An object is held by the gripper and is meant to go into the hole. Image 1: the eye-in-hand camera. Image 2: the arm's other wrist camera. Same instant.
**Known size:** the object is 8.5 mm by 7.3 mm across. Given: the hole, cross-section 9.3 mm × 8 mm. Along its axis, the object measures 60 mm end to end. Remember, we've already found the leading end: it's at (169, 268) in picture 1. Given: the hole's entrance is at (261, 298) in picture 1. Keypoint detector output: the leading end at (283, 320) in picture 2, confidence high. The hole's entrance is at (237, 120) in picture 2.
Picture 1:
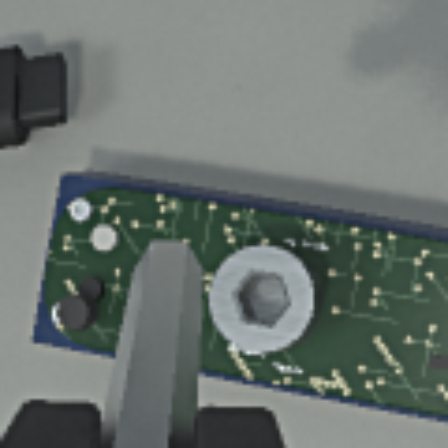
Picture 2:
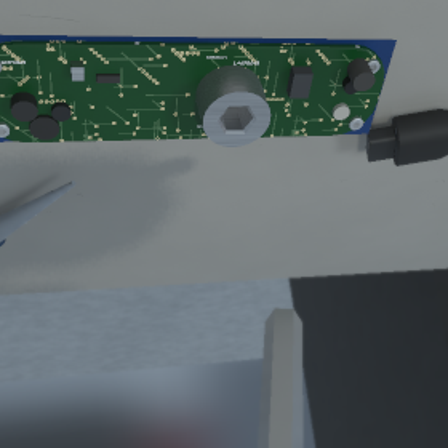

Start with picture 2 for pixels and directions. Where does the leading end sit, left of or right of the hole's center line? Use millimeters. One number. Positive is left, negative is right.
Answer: 3
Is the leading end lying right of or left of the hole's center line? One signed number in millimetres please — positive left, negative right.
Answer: 3
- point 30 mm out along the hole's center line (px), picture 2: (260, 199)
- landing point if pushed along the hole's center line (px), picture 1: (277, 292)
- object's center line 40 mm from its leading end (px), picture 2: (280, 436)
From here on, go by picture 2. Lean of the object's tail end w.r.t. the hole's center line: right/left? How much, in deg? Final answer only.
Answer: left, 9 deg
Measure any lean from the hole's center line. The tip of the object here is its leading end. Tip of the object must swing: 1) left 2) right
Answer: 1
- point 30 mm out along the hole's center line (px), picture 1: (219, 291)
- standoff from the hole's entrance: 67 mm
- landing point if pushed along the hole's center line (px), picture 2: (226, 125)
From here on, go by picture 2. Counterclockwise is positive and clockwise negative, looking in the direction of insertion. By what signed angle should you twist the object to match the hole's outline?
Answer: -6°
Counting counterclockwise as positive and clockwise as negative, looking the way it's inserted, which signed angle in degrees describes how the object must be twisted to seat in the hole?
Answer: -6°
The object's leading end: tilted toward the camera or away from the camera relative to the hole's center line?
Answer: away
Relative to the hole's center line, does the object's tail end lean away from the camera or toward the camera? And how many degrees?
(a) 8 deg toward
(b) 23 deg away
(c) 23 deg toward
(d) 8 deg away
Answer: c
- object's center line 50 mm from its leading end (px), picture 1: (145, 446)
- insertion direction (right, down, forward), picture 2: [-0.24, -0.80, 0.54]
